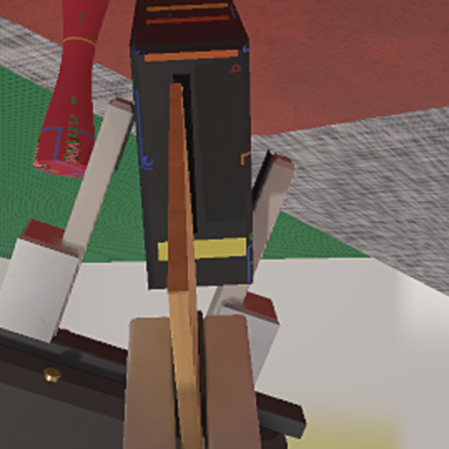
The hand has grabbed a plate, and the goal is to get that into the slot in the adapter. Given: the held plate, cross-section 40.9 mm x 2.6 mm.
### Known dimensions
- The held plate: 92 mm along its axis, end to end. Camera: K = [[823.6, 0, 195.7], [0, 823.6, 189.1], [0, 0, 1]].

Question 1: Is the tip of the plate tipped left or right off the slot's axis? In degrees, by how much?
0.7° right
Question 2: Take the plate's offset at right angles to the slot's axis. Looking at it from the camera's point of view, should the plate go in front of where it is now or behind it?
behind
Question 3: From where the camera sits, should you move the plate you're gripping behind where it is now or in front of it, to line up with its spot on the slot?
Behind
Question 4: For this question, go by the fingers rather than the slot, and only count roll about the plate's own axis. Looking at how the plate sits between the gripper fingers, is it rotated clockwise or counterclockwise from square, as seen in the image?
Counterclockwise
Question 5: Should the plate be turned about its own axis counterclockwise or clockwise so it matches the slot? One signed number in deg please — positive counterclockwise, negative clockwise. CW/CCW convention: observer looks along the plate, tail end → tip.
-1.4
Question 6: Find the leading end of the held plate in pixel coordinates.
[182, 166]
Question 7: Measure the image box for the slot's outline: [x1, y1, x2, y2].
[173, 73, 197, 234]
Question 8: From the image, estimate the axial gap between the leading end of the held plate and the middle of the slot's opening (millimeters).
9.5
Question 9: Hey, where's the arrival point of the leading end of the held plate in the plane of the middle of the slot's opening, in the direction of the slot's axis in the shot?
[181, 152]
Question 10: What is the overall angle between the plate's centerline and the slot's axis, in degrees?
0.7
